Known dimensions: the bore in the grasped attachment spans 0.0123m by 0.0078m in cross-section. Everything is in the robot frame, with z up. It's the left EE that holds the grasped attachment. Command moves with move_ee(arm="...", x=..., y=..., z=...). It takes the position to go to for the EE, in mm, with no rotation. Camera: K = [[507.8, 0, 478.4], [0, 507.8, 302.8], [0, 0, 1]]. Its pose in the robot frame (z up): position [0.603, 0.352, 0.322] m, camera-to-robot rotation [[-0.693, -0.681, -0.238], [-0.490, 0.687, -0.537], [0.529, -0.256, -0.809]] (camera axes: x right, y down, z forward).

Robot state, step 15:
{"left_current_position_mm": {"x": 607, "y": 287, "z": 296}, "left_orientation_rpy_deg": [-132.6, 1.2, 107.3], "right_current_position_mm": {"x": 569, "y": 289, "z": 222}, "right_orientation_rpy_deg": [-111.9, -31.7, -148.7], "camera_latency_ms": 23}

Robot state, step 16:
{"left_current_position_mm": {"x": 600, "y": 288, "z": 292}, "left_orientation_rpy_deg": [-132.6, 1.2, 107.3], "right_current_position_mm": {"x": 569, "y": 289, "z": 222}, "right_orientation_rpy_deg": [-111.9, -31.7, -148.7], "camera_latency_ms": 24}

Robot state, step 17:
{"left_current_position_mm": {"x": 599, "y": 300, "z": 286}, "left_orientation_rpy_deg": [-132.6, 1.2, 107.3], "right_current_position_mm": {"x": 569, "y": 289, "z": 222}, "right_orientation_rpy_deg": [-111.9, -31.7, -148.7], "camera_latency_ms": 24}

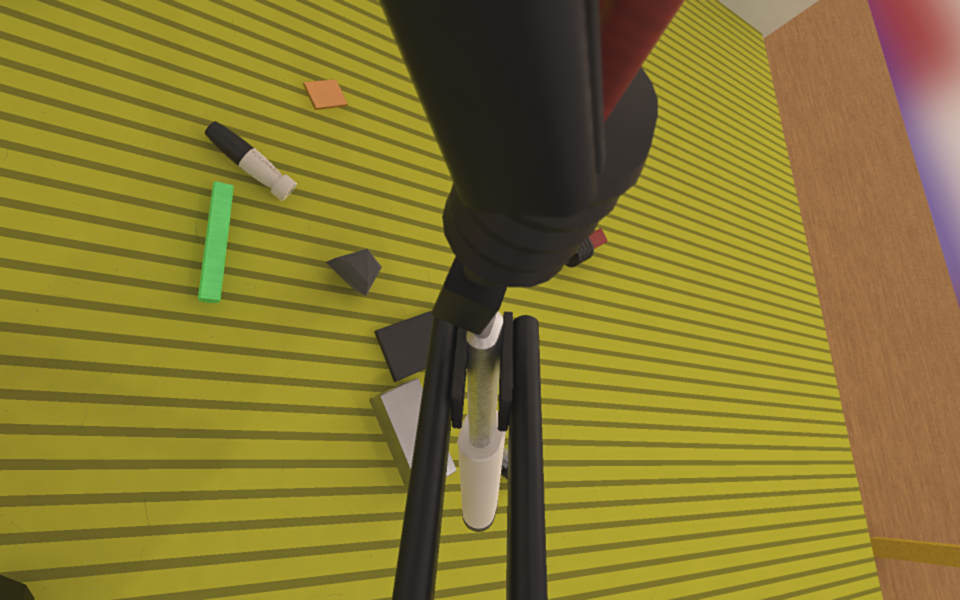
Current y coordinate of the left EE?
300

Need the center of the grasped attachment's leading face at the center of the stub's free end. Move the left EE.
move_ee(arm="left", x=591, y=299, z=282)

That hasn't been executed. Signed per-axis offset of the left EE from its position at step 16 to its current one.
{"x": -1, "y": 12, "z": -6}
